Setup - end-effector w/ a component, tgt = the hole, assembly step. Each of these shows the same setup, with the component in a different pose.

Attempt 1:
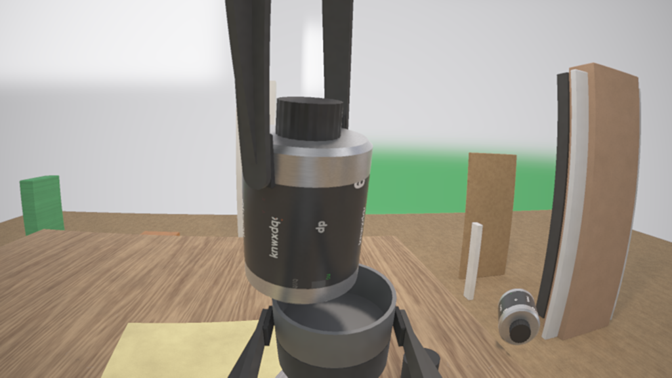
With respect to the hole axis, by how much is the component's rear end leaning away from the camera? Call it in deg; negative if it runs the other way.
-1
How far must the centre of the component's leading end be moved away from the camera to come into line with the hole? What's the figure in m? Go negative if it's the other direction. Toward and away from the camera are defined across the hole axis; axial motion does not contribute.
-0.0063
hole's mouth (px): [334, 292]

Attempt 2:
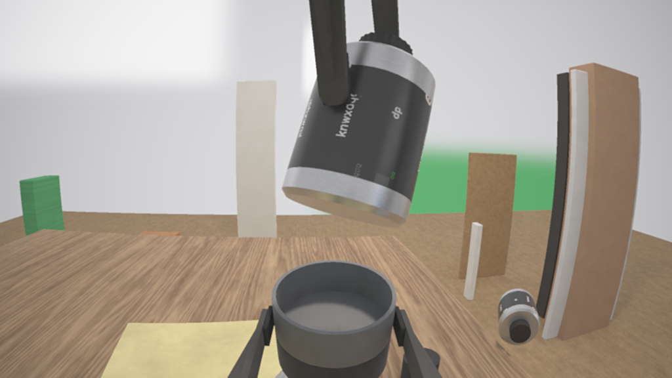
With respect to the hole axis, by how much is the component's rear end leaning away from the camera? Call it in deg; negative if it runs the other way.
29
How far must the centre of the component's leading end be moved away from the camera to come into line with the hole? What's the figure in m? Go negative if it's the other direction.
0.0012
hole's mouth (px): [334, 292]

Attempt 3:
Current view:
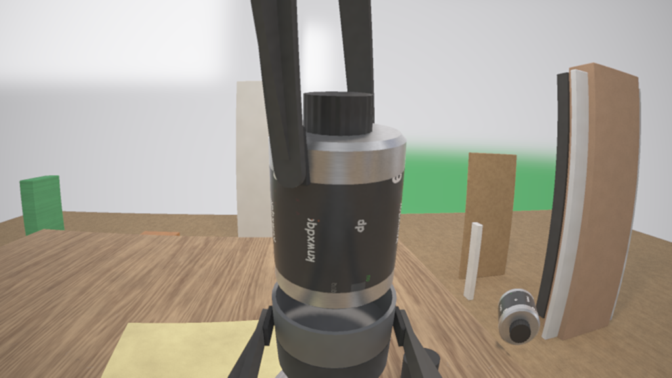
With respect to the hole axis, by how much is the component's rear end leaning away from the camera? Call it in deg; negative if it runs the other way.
0
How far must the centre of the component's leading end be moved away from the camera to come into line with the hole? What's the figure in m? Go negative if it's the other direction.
0.0000
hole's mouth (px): [334, 292]
